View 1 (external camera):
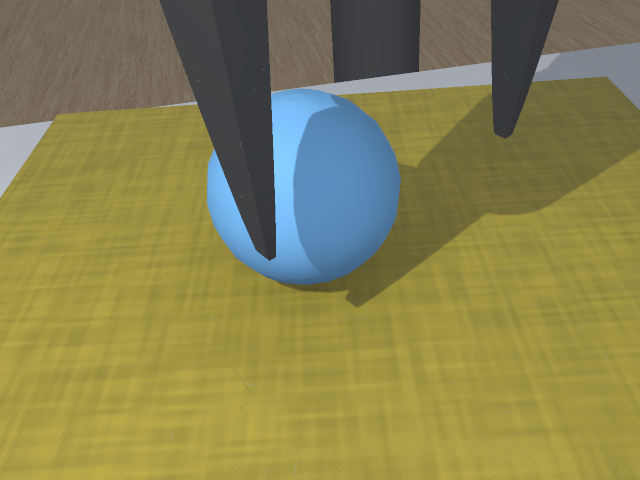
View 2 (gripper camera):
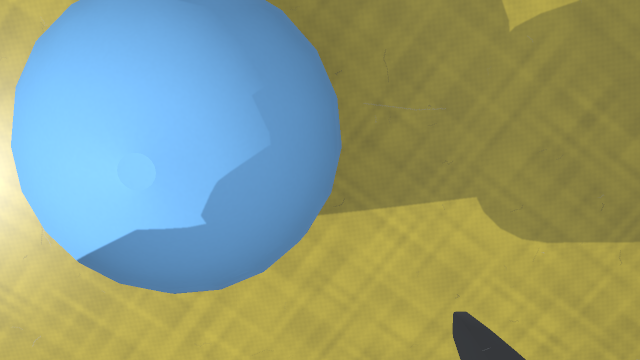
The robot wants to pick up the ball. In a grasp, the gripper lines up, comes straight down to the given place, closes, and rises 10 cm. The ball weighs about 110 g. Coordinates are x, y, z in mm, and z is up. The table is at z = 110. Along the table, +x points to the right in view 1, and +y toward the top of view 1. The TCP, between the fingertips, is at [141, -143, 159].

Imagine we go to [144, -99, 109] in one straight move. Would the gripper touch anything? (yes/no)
yes
